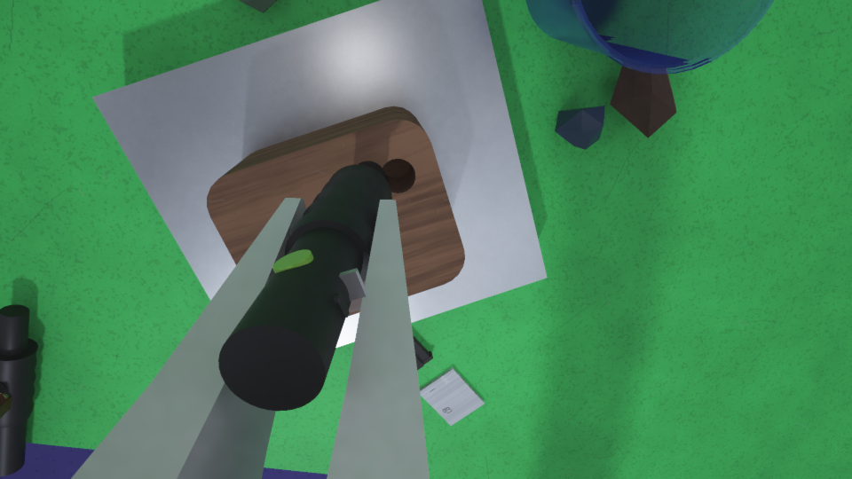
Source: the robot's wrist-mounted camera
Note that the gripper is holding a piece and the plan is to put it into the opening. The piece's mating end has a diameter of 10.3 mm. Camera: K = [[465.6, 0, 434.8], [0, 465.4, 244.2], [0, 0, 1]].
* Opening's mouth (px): (398, 176)
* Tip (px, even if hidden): (369, 176)
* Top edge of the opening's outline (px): (397, 158)

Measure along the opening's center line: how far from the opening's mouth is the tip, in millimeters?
Hard to tell from nearly end-on: roughly 0 to 6 mm. A look from the side would settle it.
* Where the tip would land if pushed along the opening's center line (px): (369, 175)

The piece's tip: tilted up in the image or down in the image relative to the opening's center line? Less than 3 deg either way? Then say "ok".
ok

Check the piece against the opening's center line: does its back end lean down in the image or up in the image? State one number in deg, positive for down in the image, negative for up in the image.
+2

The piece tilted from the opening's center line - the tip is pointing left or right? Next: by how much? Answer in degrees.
Right, 7 deg

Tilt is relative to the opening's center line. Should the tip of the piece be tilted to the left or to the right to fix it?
The tip should be tilted to the left.

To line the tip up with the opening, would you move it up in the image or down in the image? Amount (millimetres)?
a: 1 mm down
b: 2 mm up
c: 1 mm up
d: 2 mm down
a

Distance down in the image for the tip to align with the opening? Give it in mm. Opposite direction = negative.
+1
